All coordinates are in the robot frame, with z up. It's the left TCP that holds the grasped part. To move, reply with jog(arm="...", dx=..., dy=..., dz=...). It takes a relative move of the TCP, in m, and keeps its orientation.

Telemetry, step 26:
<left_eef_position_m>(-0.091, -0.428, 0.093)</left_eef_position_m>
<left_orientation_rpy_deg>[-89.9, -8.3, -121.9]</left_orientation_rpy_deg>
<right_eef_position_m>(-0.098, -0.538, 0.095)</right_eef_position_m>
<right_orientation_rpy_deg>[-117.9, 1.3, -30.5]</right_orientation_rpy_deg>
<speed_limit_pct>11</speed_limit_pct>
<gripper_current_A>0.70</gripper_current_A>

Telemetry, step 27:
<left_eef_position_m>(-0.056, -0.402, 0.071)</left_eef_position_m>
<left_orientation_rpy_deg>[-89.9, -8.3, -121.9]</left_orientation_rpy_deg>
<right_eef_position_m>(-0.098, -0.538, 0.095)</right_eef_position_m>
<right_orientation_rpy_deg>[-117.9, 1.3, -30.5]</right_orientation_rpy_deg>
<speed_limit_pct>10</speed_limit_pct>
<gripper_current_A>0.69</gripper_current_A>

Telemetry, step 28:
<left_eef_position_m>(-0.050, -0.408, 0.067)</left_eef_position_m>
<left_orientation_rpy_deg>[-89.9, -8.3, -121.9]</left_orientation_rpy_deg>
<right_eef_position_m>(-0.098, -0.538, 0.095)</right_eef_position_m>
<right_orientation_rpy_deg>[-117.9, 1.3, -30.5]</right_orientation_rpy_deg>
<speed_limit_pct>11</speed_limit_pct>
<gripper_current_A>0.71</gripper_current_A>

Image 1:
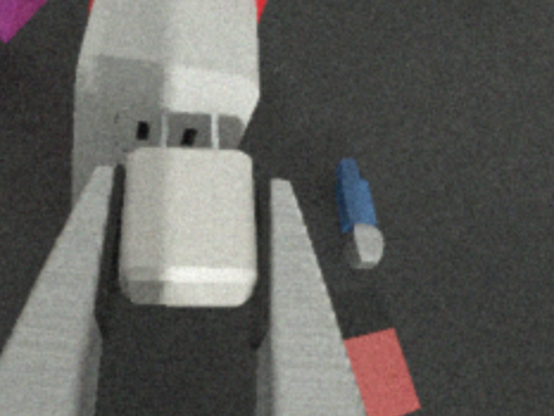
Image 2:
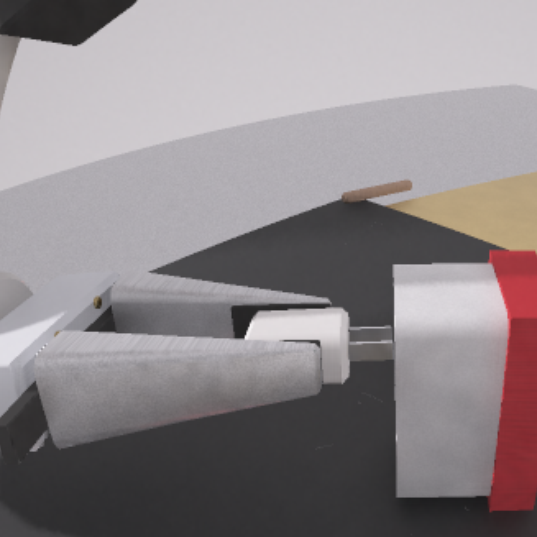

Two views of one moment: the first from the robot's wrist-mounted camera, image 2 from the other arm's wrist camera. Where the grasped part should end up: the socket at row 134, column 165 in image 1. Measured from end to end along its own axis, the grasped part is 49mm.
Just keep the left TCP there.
jog(arm="left", dx=0.000, dy=0.000, dz=0.000)

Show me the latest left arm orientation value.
[-89.9, -8.3, -121.9]
